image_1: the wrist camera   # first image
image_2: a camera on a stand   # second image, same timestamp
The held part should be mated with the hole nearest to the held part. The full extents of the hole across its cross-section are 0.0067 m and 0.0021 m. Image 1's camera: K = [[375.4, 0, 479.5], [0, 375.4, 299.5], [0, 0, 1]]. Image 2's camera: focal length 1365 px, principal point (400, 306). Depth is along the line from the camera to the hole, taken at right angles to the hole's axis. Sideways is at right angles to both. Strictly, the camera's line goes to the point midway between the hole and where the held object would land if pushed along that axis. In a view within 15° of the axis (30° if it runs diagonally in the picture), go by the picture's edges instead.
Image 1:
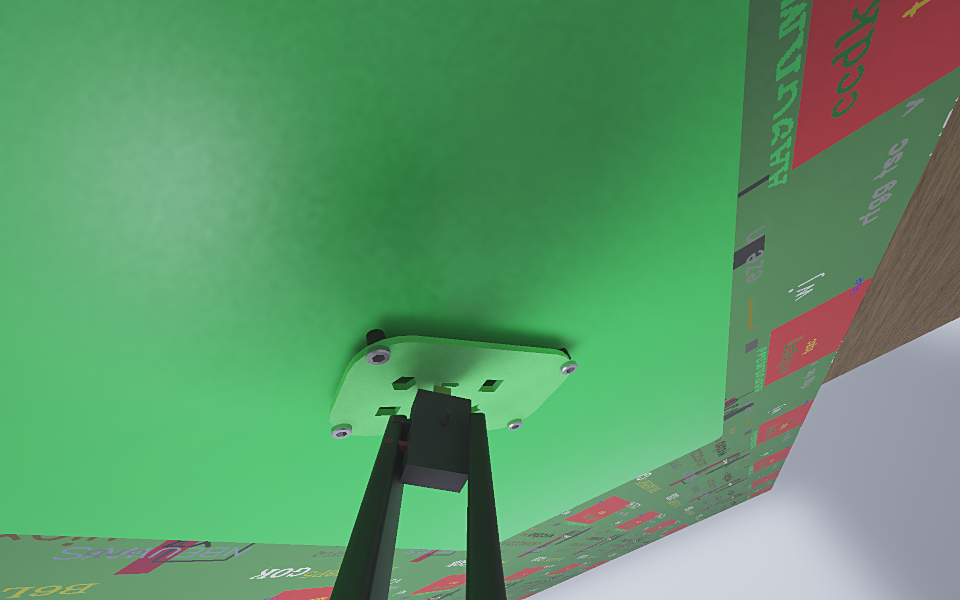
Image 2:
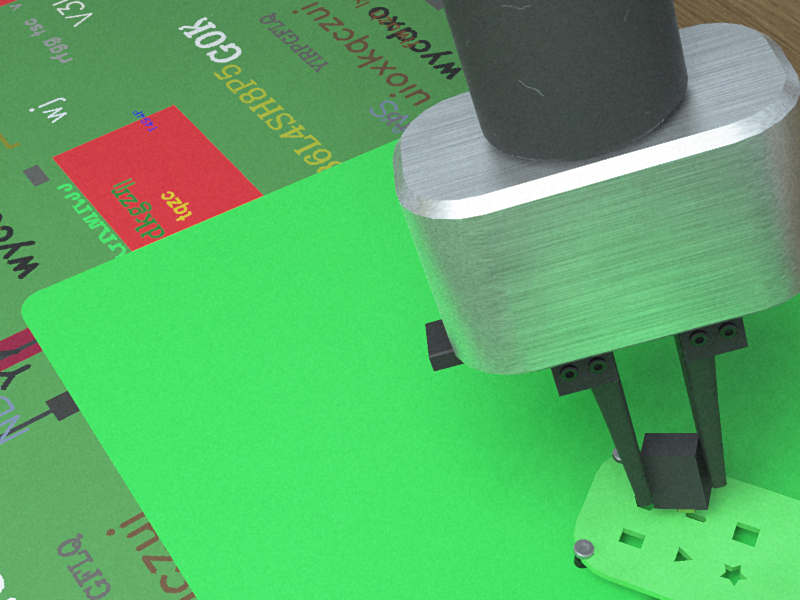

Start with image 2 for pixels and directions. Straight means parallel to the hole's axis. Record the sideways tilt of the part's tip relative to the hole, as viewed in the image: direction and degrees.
Right, 19°
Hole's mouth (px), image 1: (450, 384)

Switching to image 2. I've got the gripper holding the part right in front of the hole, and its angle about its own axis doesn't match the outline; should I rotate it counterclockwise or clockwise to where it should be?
Rotate it 8° clockwise.

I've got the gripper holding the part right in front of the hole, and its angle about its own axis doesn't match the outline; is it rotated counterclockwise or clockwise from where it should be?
It's rotated 8° counterclockwise from where it should be.
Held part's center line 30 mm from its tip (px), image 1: (434, 479)

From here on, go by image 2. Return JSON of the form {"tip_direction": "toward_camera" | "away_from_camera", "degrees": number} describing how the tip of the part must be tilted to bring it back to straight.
{"tip_direction": "away_from_camera", "degrees": 3}
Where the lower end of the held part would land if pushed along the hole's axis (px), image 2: (686, 513)
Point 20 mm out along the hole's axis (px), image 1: (466, 442)

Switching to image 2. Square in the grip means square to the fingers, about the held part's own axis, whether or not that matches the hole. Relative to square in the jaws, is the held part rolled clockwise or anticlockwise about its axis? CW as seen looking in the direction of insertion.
Clockwise
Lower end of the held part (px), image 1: (442, 387)

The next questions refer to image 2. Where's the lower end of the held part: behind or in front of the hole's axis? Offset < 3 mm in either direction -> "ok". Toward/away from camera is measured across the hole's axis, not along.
ok
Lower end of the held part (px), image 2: (686, 511)
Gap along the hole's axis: 1 mm
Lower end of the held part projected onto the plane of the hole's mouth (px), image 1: (441, 384)
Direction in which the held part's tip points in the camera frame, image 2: [0.29, 0.76, 0.58]
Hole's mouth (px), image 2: (695, 517)

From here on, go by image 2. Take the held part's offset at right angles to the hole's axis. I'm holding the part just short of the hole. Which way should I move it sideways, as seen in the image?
Right.

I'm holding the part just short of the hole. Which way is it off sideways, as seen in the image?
Left.
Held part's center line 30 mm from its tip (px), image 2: (669, 444)

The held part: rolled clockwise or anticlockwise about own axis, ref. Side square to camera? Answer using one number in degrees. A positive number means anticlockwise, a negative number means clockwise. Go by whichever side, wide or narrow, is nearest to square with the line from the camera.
-19
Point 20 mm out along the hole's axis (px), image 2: (705, 479)

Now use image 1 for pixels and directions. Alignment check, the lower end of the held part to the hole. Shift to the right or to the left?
Right

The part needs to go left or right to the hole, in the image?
Right
